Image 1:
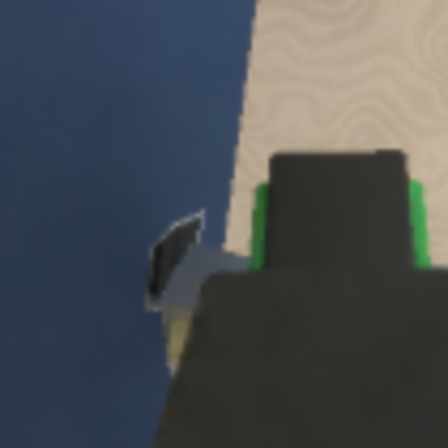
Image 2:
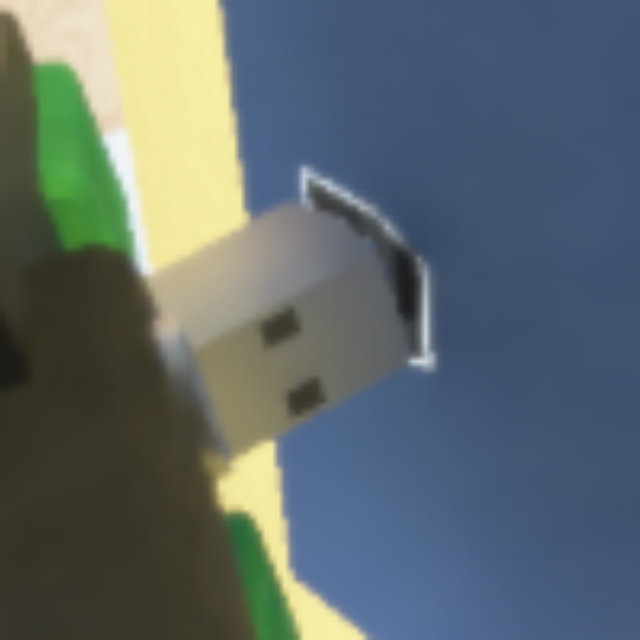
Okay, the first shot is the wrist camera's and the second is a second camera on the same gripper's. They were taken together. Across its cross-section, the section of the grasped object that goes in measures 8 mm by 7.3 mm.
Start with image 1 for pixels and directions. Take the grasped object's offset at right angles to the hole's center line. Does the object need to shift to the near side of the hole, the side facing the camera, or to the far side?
far
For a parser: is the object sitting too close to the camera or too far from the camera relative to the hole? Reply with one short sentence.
It is too close to the camera.
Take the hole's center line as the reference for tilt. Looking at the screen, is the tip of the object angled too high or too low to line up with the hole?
Too low
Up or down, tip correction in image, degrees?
Up 6°
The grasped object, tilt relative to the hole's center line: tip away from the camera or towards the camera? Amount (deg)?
Towards, 6 degrees
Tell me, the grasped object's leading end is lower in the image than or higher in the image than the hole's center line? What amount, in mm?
Lower, 2.7 mm
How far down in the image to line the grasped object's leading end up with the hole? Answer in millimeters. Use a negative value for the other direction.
-2.7
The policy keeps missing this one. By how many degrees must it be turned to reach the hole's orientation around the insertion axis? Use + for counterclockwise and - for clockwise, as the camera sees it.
-21°
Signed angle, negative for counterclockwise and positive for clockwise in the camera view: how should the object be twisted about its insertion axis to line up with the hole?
21°
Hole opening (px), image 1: (173, 265)
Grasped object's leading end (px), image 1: (178, 298)
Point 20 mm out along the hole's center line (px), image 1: (357, 336)
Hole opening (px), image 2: (366, 277)
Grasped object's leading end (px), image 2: (359, 288)
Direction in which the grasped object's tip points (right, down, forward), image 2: [0.87, -0.47, 0.17]
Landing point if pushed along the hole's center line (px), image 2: (395, 264)
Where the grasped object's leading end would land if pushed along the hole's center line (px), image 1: (158, 290)
